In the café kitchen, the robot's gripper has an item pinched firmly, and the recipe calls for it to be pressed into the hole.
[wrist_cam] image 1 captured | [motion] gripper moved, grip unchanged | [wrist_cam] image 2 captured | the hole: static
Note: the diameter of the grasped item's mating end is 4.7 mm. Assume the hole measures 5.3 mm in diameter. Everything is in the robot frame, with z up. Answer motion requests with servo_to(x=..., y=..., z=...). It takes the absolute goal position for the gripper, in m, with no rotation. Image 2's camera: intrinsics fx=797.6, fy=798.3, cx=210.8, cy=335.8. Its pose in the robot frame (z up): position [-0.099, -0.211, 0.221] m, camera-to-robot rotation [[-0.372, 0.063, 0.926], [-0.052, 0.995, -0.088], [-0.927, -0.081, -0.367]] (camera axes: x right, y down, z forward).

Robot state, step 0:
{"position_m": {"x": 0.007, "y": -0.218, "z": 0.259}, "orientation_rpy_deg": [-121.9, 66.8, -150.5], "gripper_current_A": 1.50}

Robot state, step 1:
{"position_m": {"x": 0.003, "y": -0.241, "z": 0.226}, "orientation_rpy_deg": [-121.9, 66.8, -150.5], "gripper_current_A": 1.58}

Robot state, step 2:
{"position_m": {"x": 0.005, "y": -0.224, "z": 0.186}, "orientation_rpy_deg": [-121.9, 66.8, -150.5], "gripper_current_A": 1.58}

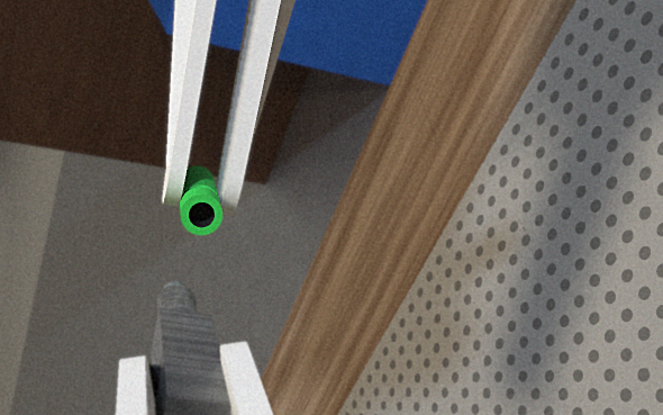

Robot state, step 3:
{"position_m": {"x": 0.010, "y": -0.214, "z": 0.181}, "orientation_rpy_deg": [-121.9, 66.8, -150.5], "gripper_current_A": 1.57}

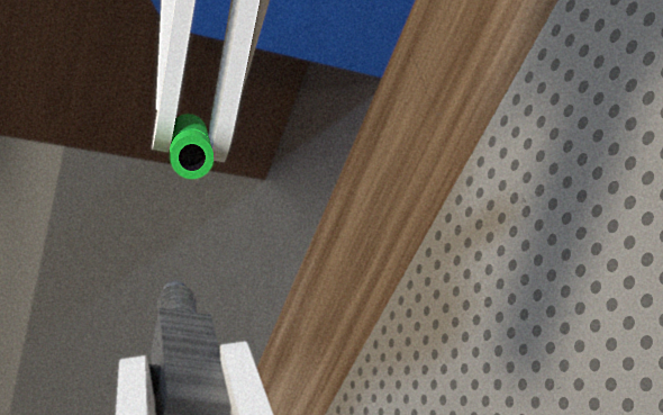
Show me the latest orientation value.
[-121.9, 66.8, -150.5]
